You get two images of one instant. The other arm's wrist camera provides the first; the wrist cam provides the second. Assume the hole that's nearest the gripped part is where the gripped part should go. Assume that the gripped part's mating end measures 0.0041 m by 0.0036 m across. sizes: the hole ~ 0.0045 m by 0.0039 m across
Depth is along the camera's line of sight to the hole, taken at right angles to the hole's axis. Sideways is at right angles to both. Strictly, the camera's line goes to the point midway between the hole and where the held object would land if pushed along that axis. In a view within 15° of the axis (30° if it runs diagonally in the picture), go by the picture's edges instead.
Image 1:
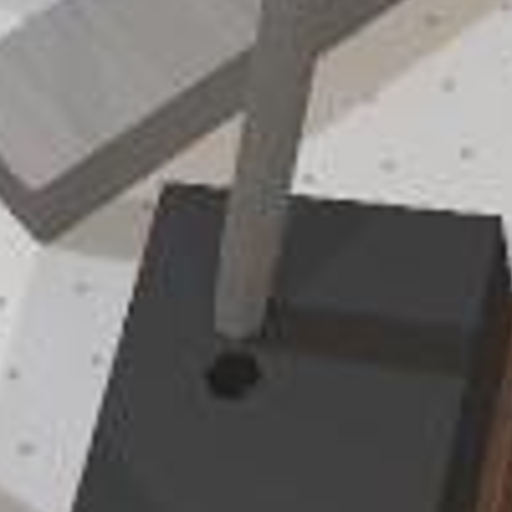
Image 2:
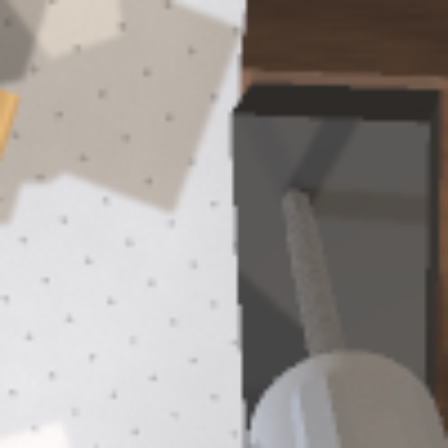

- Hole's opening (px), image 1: [232, 375]
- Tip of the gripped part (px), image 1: [237, 318]
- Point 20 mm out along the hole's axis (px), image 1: [183, 235]
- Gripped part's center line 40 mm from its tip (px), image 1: [292, 14]
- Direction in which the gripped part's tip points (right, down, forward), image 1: [-0.08, 0.44, 0.90]
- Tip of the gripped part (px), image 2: [295, 202]
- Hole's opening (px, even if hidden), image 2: [302, 233]
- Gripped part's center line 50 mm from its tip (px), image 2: [326, 351]
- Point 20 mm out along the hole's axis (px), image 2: [273, 291]
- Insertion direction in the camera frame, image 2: [0.17, -0.55, 0.81]
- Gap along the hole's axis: 1 mm
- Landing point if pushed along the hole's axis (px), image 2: [296, 201]
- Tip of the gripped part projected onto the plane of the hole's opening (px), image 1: [238, 321]
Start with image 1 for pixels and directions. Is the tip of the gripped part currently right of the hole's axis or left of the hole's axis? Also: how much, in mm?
Right, 2 mm
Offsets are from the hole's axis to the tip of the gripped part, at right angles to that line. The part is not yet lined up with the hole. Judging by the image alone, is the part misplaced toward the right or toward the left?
Toward the right
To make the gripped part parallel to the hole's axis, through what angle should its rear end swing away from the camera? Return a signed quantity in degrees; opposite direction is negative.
6.1
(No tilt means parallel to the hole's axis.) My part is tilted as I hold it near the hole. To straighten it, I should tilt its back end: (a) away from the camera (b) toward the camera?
a
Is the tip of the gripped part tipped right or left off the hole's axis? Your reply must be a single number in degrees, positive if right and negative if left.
-13.5
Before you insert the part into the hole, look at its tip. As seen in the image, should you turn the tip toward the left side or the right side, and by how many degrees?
The right side, 13.5 degrees
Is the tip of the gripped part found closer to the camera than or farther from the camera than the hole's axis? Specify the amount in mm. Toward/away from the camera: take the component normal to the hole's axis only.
Farther, 4 mm
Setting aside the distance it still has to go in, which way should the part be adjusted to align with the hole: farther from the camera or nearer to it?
Nearer
